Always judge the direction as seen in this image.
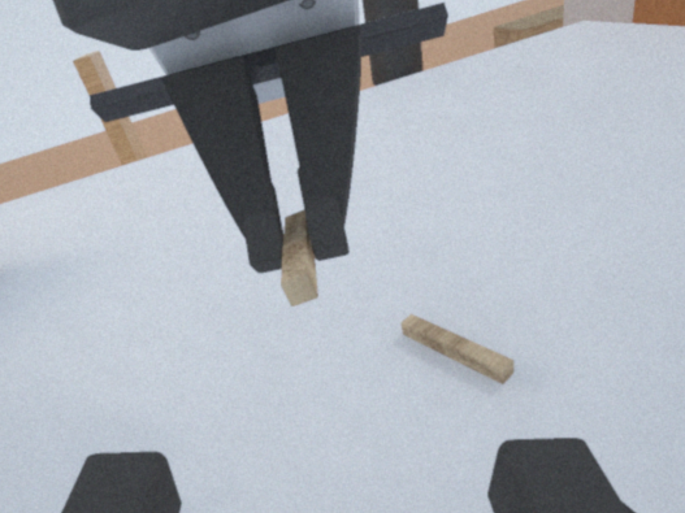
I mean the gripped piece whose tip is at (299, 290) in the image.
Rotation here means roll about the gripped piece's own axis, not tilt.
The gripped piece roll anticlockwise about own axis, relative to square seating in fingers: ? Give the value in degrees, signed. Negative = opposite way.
9
